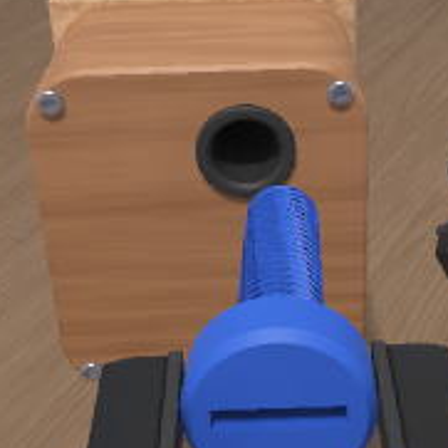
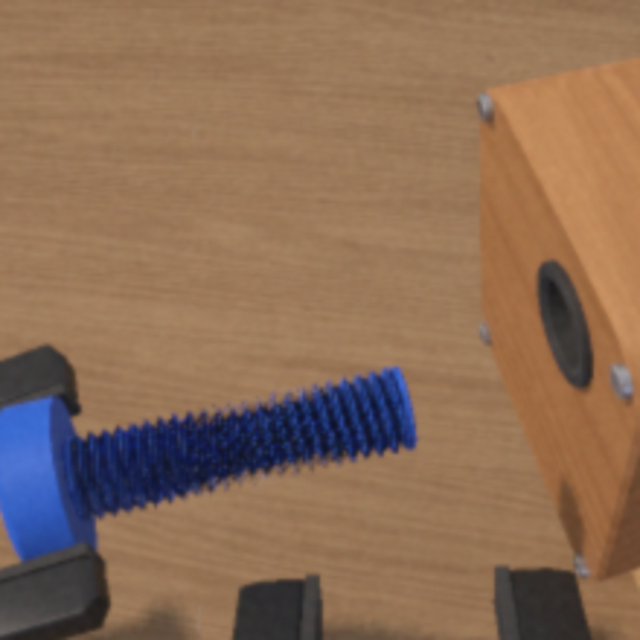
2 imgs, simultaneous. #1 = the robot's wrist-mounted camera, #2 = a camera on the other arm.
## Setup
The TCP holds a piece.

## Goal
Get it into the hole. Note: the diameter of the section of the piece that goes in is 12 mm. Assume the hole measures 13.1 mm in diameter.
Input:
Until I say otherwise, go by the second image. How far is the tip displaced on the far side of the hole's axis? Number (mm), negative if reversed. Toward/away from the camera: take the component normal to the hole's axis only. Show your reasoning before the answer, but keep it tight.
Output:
The second image: tip at (406, 407), hole at (558, 326)
The first image: tip at (282, 216), hole at (246, 154)
Let g be the gap along the axis, d the offset away from the second image's camera, and s the offset downward in the second image
s ≈ 5.0 mm
In the second image it looks 22.5 mm out along the axis: 0.97 g + 0.25 d = 22.5
In the first image it looks 10.1 mm out along the axis: 0.44 g + 0.79 d + 0.43 s = 10.1
Solving: g = 24.1 mm, d = -3.3 mm
Answer: -3.3

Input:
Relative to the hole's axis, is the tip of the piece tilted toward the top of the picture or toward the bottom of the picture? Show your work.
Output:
Tip at (406, 407)
50 mm back along its center line: (43, 487)
If it were straight, that would be at (53, 510)
The difference has a component of 25.1 px toward the top of the picture
At about 7.49 px/mm, that's 25.1 / 7.49 = 3.4 mm
Its tail end leans asin(3.4 / 50) = 4° that way, so its tip points toward the bottom of the picture
Answer: down

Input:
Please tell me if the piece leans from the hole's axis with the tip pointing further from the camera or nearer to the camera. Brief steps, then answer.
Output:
Tip at (406, 407)
50 mm back along its center line: (43, 487)
If it were straight, that would be at (53, 510)
The difference has a component of 4.4 px nearer to the camera
At about 1.9 px/mm, that's 4.4 / 1.9 = 2.3 mm
Its tail end leans asin(2.3 / 50) = 3° that way, so its tip points further from the camera
Answer: further
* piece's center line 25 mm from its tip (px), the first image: (281, 292)
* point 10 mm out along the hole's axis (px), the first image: (245, 179)
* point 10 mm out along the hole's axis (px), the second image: (491, 344)
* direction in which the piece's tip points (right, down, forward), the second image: [0.96, -0.21, 0.19]
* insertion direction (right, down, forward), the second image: [0.95, -0.28, 0.14]
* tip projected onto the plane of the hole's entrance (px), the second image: (574, 359)
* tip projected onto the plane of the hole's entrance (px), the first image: (278, 152)
